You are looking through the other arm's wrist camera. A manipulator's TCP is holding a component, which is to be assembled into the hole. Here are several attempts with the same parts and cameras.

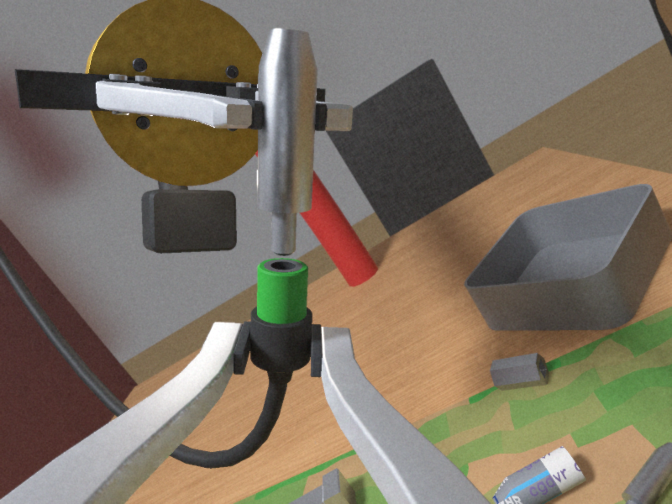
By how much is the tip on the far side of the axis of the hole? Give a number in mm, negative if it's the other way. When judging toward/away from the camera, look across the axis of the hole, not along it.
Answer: 0.1
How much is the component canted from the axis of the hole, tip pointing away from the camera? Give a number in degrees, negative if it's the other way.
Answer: 0

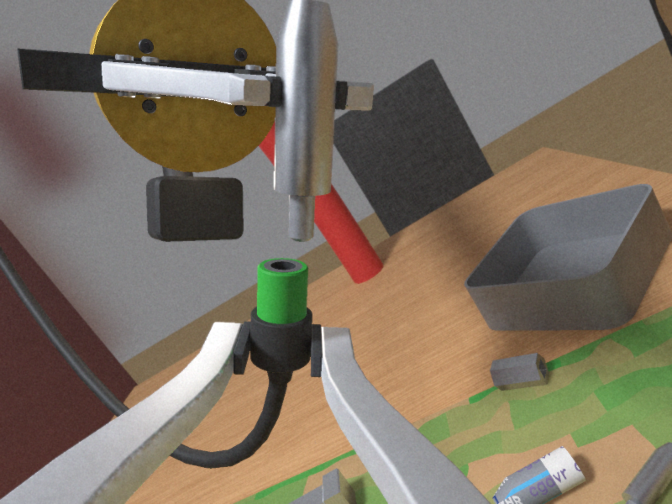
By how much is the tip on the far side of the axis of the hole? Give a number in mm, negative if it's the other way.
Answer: -4.2
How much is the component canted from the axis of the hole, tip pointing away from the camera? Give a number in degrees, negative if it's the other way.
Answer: 0

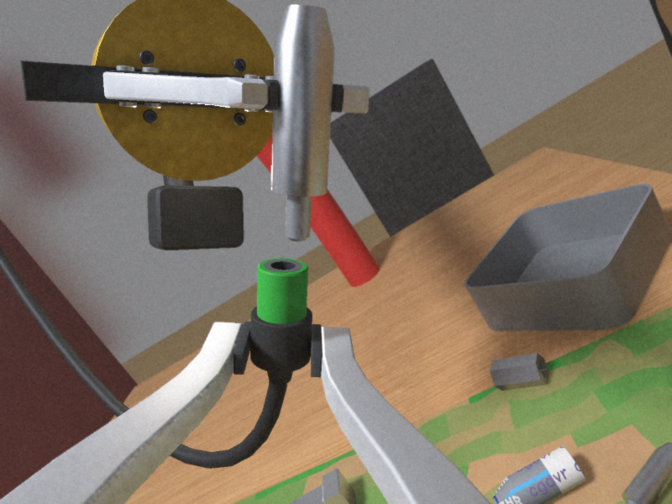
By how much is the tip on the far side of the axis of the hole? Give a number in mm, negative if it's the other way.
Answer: -2.0
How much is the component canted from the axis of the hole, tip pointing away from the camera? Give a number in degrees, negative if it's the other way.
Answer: 0

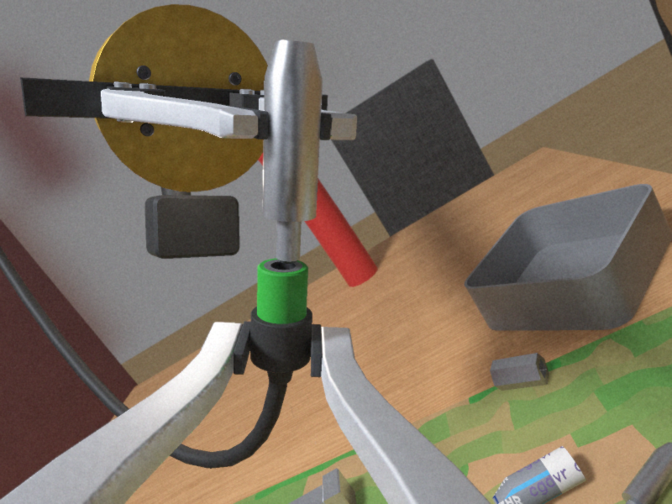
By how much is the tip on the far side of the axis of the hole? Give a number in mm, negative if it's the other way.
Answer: 0.4
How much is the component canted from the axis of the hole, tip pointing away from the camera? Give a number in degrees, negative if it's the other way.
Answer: 0
